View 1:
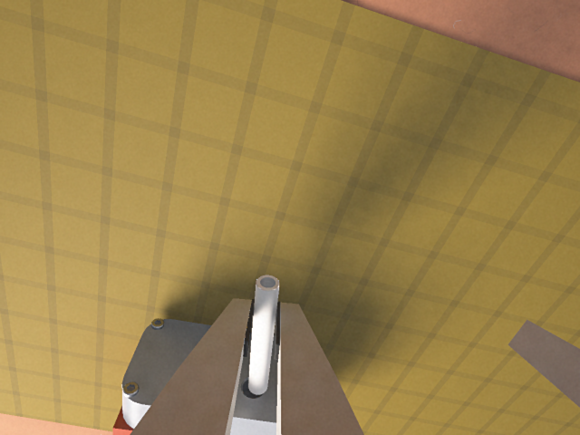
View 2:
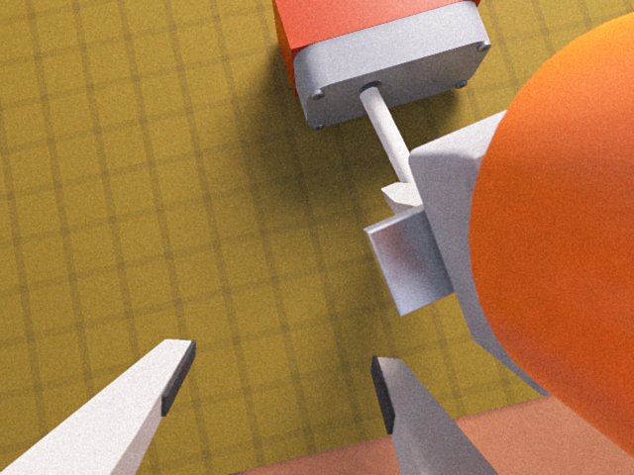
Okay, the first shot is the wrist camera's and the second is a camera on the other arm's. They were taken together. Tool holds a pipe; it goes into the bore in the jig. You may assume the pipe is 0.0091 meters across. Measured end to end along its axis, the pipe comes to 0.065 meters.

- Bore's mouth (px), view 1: [252, 387]
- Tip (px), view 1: [258, 385]
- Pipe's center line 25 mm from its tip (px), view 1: [261, 350]
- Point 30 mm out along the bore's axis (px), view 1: [264, 346]
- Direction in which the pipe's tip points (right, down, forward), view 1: [-0.10, 0.85, 0.52]
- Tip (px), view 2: [368, 92]
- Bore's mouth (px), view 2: [370, 87]
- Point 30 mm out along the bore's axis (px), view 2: [390, 144]
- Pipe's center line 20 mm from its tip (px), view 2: [386, 129]
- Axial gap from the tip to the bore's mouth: 0.002 m
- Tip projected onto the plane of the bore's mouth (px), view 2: [366, 87]
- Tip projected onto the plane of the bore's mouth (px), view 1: [257, 388]
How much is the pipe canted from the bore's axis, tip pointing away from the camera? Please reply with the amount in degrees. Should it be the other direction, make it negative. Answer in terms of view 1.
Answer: 1
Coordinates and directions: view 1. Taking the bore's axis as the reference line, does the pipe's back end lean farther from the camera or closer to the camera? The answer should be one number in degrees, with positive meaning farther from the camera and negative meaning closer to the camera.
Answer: -1
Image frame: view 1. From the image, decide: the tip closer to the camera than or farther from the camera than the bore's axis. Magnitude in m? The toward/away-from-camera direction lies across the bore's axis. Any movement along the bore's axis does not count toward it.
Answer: 0.000 m
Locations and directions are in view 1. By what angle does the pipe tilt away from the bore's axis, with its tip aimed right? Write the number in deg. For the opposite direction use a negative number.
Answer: 6
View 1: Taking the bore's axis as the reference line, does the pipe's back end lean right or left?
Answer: Left
